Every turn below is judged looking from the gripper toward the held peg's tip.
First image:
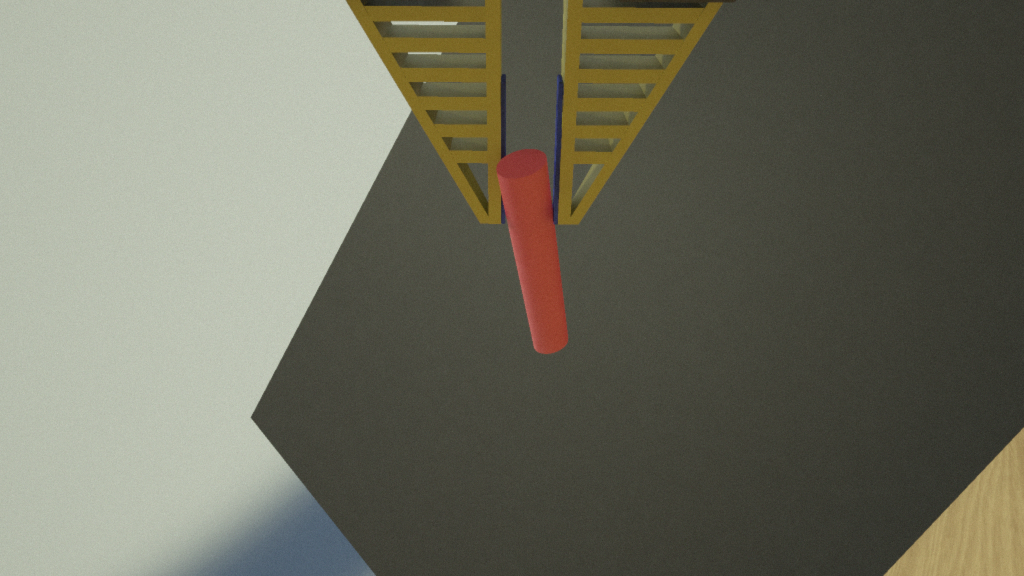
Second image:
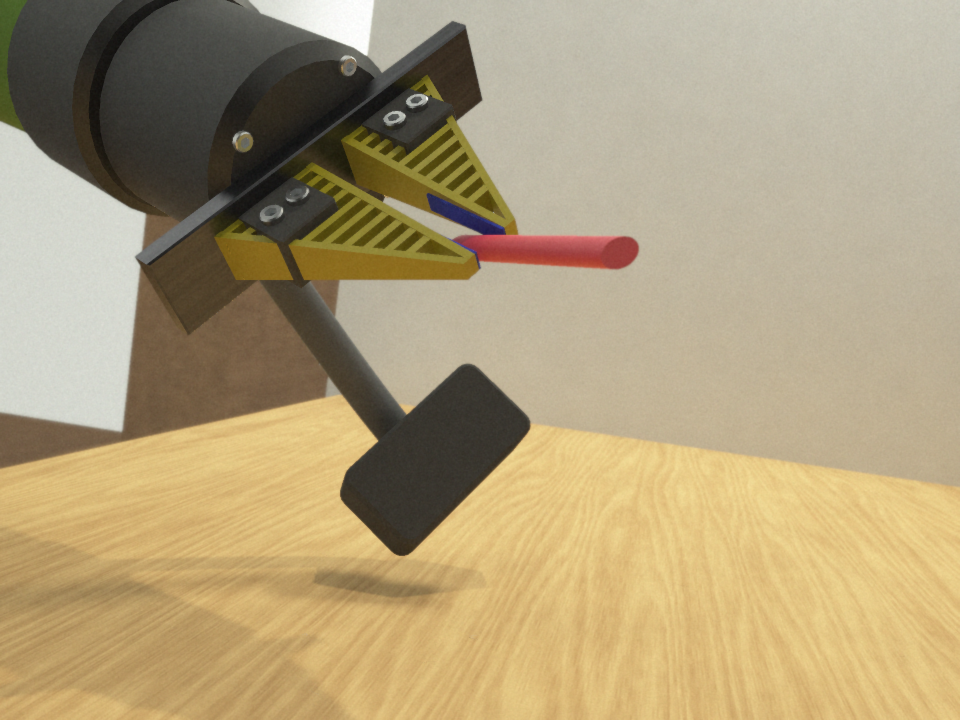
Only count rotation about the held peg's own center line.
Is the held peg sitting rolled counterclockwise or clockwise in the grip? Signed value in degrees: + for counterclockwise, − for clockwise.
18

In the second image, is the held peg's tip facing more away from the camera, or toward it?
Toward

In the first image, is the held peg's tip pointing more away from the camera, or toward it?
Away
